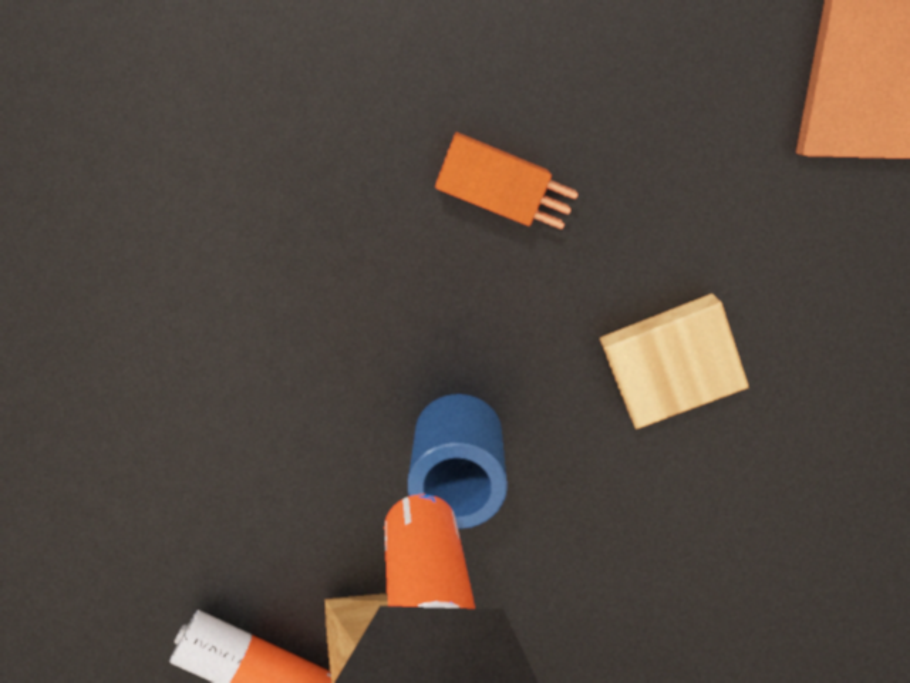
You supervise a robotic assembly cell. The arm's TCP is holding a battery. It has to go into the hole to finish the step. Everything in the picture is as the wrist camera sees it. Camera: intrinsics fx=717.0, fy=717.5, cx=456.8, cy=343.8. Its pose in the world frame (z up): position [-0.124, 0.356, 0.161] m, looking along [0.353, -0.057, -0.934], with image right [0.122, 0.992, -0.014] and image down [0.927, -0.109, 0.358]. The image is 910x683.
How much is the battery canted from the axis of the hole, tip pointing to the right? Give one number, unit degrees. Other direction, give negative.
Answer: -7
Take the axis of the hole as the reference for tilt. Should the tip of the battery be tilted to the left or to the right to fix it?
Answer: The tip should be tilted to the right.
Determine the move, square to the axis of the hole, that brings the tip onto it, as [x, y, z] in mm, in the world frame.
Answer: [0.7, 7.2, 0.0]
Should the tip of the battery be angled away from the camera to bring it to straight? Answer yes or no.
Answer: no
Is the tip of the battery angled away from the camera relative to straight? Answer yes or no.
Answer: yes
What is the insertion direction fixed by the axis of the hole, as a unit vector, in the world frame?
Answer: [0.00, 0.00, -1.00]
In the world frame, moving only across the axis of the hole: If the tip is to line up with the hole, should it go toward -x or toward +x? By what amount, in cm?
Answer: +x, 0.07 cm
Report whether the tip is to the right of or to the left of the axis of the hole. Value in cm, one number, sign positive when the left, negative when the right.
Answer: 0.72
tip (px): (420, 525)
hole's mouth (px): (457, 487)
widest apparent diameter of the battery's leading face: 71 px
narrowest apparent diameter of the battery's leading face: 61 px
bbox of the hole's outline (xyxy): [422, 457, 491, 516]
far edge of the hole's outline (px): (455, 516)
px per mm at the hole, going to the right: 4.6
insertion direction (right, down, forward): [0.01, -0.36, 0.93]
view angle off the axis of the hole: 32°
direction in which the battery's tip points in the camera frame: [-0.12, -0.30, 0.95]
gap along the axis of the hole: 1.37 cm
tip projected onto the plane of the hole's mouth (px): (424, 488)
